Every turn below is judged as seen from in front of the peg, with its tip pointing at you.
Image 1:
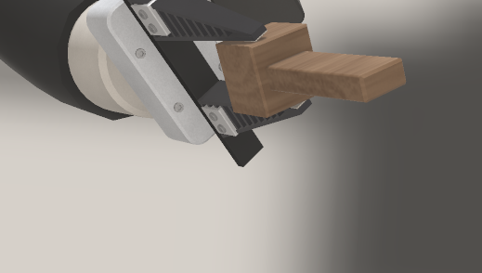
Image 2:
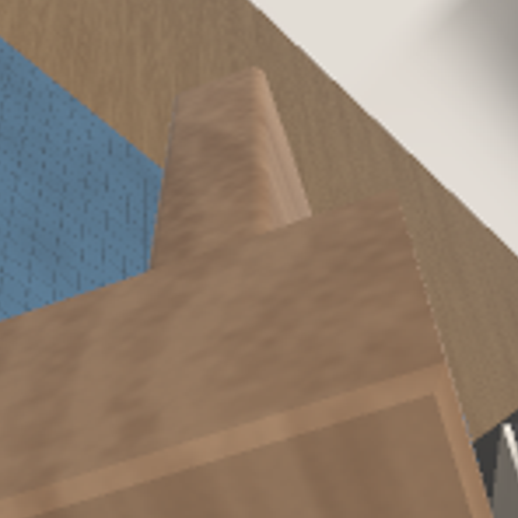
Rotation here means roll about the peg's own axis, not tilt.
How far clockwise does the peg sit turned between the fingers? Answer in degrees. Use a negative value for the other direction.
19.6
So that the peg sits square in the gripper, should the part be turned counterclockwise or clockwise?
counterclockwise
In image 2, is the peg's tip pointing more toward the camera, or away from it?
away
